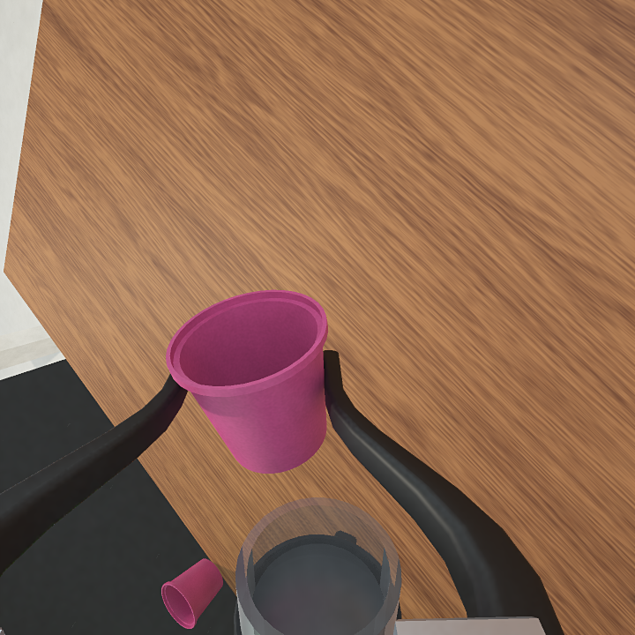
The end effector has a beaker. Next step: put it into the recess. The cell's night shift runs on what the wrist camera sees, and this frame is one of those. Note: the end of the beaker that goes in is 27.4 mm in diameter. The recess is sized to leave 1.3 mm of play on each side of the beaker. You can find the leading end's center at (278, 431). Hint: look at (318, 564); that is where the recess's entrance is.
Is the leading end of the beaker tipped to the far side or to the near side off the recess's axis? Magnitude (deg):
far side, 7 deg

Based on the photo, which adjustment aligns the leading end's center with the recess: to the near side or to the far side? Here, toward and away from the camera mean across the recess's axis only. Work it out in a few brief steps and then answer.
Leading end at (278, 431), recess at (318, 564)
Gap along the axis ≈ 4.9 mm
Pushed straight in, it lands at (279, 445)
Its miss has a component of 117.9 px to the far side
Scale that way ≈ 3.26 px/mm
Offset = 117.9 / 3.26 = 36.2 mm
=> near side

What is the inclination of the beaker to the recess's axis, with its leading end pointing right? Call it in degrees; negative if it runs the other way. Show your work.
Leading end at (278, 431)
30 mm back along its center line: (251, 348)
If it were straight, that would be at (275, 337)
The difference has a component of 22.7 px left
At about 4.09 px/mm, that's 22.7 / 4.09 = 5.6 mm
Its back end leans asin(5.6 / 30) = 11° that way, so its leading end points right
=> 11
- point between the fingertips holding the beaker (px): (260, 357)
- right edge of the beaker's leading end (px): (326, 423)
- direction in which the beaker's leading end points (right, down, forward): [0.17, 0.82, 0.55]
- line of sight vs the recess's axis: 34 deg
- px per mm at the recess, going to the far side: 4.5
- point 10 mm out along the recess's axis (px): (319, 531)
